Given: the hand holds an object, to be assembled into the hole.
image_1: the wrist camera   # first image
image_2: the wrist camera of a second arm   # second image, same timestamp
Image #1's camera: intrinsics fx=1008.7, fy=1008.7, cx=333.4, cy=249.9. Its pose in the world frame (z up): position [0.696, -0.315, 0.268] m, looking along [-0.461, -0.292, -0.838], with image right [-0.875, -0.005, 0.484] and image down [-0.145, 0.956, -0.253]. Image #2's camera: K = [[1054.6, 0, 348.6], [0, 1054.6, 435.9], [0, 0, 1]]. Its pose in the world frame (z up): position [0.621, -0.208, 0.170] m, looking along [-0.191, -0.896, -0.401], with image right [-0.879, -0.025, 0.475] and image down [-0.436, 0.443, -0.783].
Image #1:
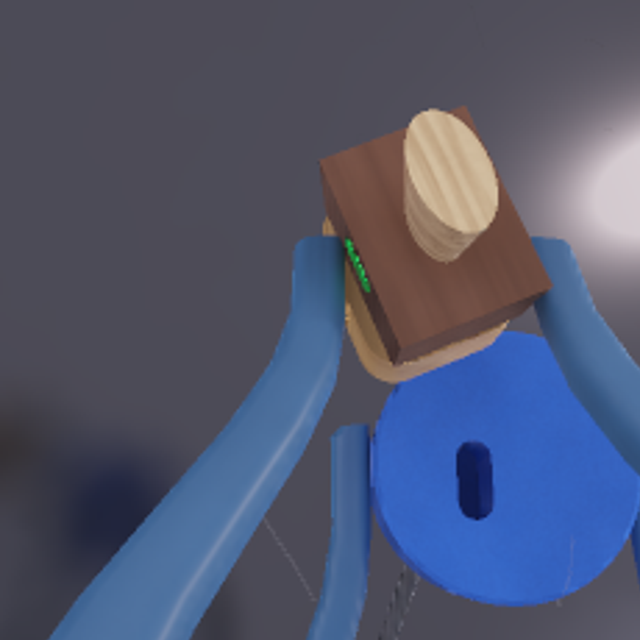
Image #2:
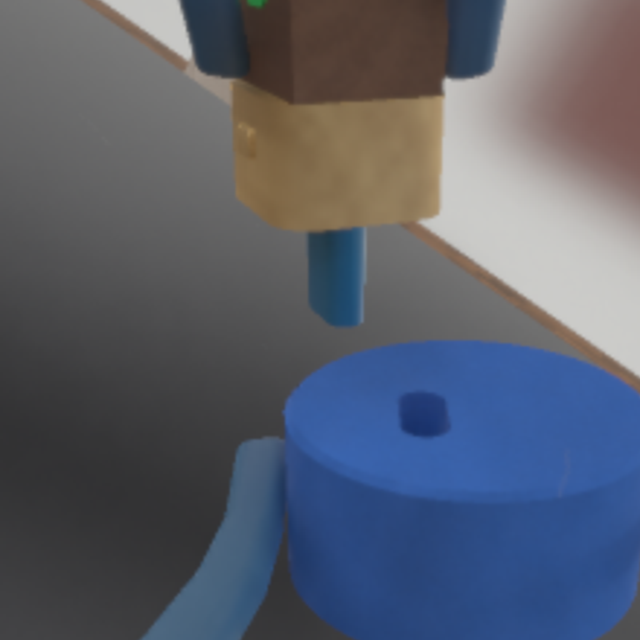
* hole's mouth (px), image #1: (475, 479)
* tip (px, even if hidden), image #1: (404, 313)
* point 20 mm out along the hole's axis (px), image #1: (493, 469)
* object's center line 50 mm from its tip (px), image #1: (433, 224)
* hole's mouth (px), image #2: (423, 413)
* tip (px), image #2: (335, 313)
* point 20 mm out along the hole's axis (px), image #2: (428, 257)
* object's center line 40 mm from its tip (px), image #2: (334, 24)
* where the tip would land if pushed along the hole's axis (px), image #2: (335, 331)
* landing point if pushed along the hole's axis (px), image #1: (403, 317)
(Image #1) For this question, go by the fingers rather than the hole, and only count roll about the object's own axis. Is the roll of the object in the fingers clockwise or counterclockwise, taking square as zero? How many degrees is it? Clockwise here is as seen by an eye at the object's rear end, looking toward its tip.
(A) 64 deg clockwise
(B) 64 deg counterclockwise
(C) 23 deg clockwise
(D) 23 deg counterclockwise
D
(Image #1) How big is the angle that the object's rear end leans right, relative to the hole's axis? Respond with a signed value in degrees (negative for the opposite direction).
0
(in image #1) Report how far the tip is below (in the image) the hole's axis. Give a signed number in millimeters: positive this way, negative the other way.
-28.6
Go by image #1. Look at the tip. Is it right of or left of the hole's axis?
left
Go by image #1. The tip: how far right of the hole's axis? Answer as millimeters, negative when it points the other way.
-11.8
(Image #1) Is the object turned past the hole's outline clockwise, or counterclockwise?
counterclockwise
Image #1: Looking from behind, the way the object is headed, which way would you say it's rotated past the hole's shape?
Counterclockwise.
